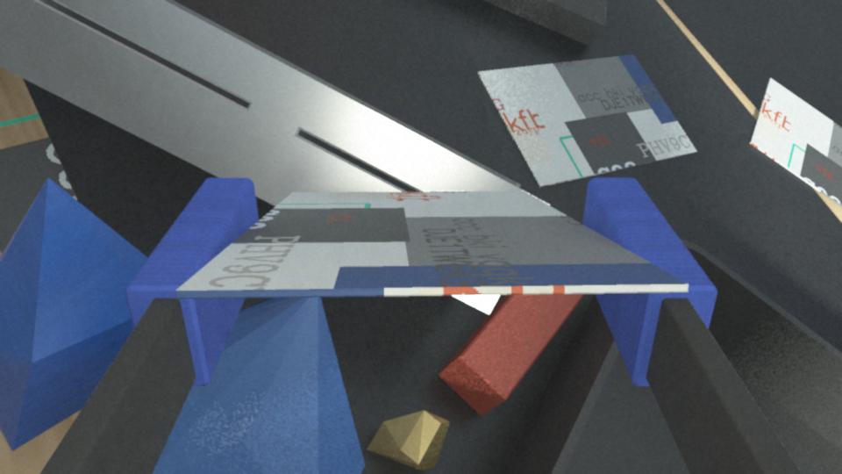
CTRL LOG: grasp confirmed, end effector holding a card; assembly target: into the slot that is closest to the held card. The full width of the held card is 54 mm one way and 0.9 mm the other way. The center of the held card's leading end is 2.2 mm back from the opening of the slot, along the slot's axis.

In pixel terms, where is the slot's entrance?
(402, 186)

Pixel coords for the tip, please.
(409, 193)

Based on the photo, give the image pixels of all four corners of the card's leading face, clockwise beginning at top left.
(298, 192), (517, 191), (517, 194), (298, 196)

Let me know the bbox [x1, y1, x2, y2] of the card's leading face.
[298, 191, 517, 196]

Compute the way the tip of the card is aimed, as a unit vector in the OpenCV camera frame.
[-0.05, -0.19, 0.98]

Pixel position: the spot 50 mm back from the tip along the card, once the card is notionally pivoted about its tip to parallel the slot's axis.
(408, 224)

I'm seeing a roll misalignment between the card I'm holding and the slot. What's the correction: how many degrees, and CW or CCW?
28° CW

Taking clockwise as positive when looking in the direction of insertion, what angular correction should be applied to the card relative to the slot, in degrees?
28°

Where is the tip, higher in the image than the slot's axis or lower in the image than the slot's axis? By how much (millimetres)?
lower, 2 mm

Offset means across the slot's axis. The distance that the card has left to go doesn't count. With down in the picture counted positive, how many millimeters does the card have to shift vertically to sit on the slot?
-2 mm

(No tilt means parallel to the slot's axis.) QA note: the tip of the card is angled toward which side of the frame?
Left

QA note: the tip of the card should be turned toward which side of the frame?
Right

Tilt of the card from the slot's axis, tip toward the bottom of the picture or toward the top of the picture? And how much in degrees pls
up, 1°
